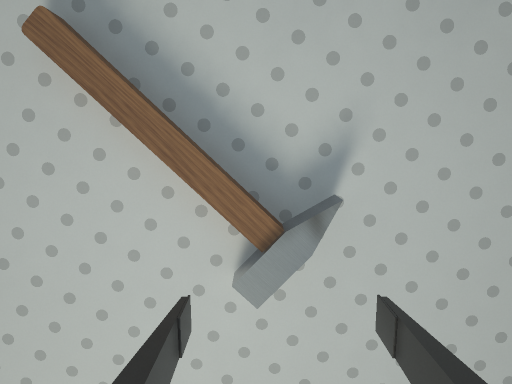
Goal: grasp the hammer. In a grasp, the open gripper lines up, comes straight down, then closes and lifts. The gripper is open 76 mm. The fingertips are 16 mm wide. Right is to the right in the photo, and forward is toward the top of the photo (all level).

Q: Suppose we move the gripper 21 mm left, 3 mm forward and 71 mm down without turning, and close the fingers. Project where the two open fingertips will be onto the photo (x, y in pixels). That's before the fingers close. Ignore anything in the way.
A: (181, 249) and (302, 249)

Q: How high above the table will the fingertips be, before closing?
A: 12 mm

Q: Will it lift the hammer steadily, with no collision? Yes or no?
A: No

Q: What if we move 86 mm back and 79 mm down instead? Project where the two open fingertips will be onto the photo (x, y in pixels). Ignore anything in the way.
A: (218, 368) and (327, 368)

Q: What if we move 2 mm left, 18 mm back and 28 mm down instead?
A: (199, 316) and (349, 316)

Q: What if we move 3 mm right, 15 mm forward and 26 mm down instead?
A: (206, 255) and (363, 255)

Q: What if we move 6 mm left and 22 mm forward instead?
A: (174, 260) and (363, 260)
